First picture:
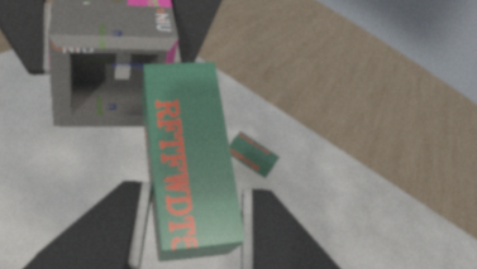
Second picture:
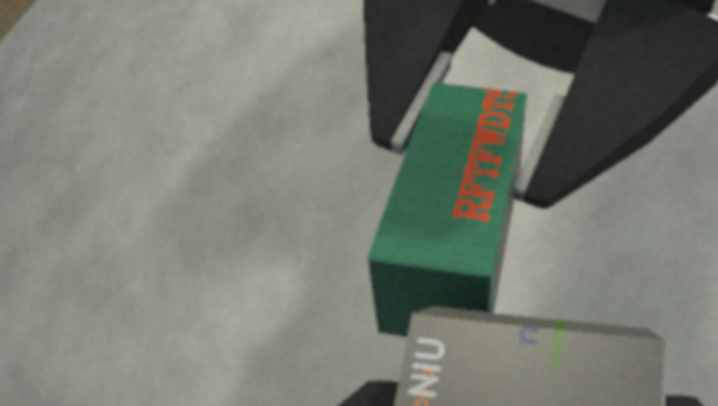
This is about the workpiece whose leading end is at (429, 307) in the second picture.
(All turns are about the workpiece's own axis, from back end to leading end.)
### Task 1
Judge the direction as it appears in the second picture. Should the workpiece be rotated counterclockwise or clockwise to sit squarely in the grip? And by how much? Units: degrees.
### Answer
8° clockwise
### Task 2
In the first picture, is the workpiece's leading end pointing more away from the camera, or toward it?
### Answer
away
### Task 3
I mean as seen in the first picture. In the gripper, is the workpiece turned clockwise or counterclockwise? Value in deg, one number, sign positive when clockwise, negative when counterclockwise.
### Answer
8
